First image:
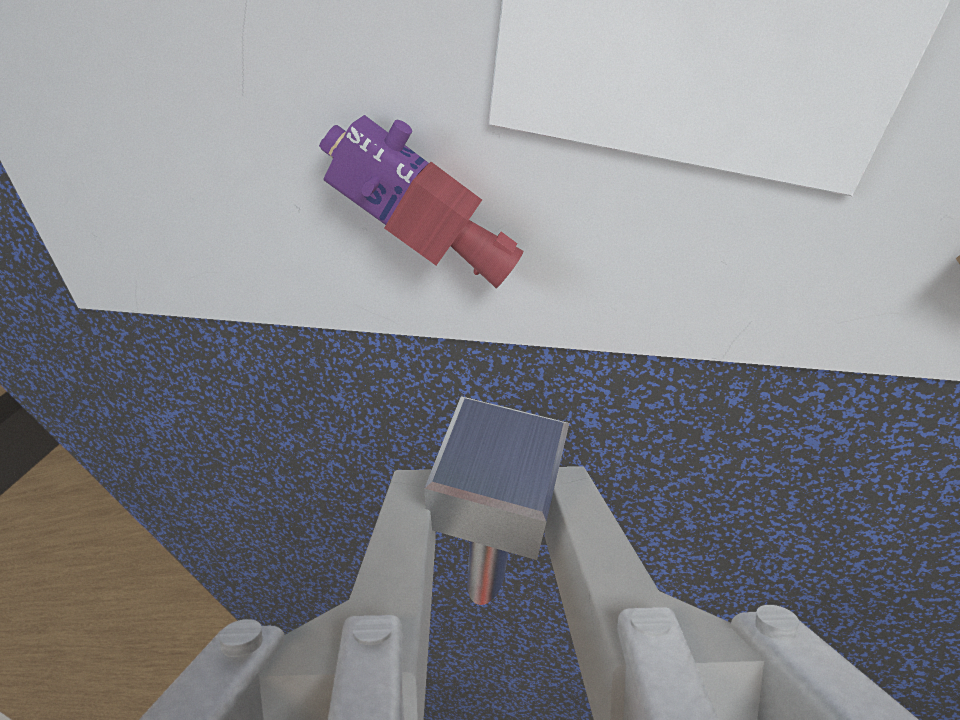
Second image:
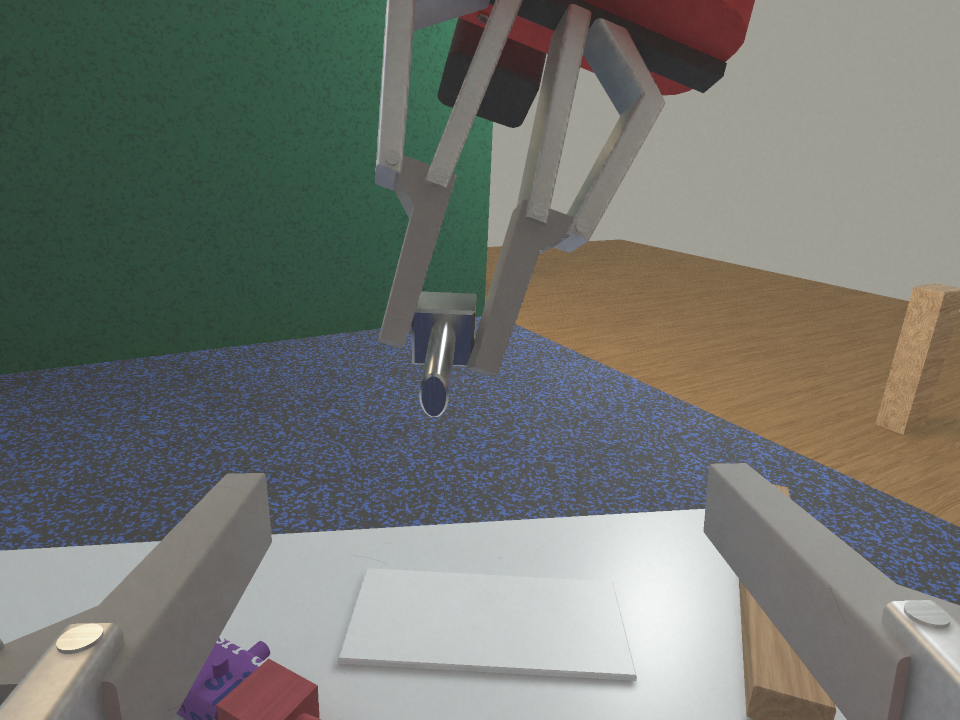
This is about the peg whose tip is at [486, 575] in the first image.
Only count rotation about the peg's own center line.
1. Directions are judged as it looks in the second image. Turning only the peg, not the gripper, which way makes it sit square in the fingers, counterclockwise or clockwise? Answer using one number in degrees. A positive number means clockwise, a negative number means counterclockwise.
18

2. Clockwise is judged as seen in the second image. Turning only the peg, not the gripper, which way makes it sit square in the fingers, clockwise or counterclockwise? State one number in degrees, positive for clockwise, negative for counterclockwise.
18

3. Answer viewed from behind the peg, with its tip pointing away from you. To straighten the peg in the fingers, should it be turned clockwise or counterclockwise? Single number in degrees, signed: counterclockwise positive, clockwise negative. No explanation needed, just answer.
18

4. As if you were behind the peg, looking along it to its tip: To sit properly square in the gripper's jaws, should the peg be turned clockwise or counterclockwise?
Counterclockwise
